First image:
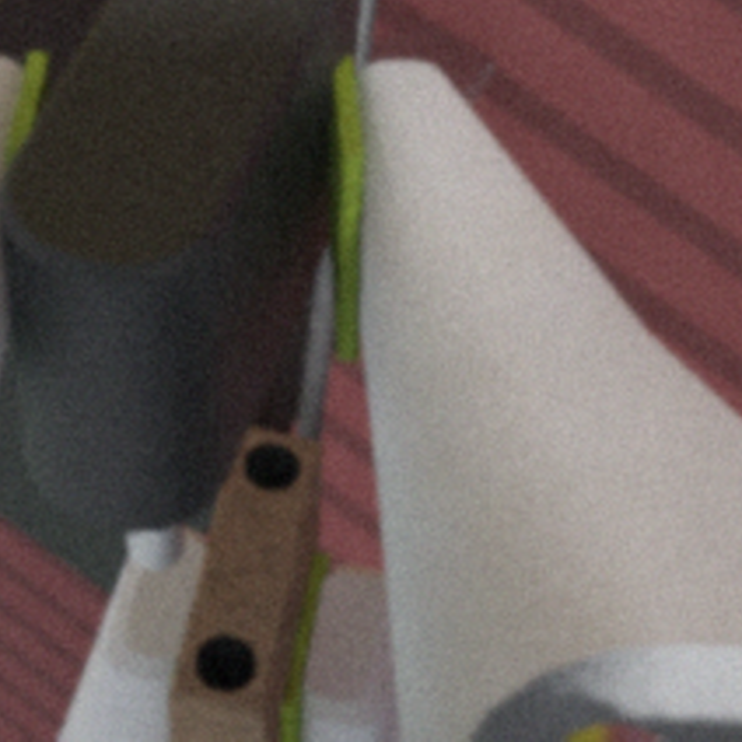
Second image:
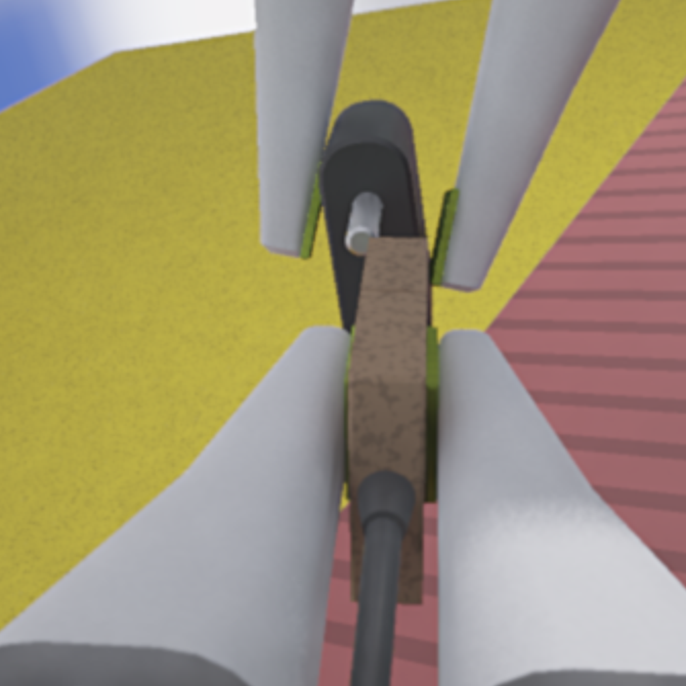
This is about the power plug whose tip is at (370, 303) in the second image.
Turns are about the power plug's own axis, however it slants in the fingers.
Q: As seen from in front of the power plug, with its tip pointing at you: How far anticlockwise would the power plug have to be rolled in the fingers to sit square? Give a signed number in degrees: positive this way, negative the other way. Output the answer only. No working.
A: -19
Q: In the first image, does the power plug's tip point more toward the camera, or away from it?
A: away
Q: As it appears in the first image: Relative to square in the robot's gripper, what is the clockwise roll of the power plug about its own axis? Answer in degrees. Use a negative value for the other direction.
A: 19
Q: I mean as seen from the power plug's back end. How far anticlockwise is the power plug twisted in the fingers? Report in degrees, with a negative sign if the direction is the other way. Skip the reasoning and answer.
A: -19
